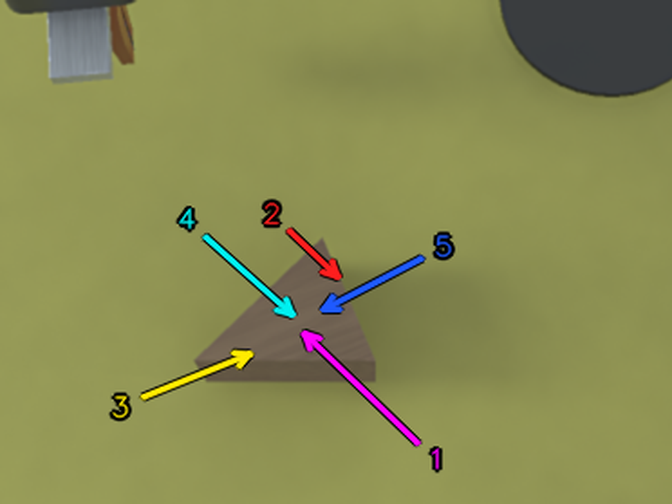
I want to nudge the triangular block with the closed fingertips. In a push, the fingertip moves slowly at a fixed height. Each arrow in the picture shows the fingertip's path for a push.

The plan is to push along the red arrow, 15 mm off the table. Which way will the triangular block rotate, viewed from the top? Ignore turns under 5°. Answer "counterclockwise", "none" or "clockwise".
clockwise
